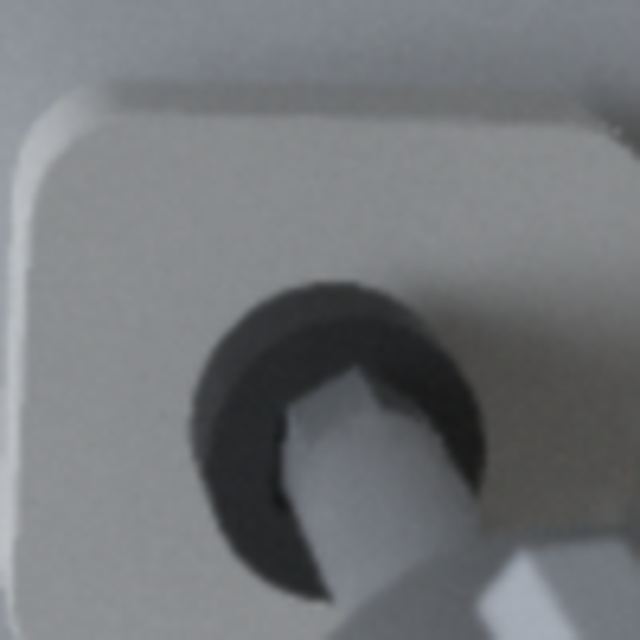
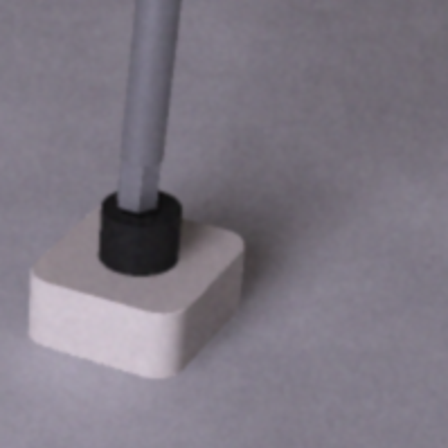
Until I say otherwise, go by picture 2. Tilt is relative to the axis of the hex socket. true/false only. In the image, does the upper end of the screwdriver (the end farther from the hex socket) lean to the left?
false

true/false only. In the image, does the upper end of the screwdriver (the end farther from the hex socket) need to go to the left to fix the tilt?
true

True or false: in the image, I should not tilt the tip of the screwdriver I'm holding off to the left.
True

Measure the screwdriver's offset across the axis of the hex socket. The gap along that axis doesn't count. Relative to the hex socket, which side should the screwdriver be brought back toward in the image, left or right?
Right
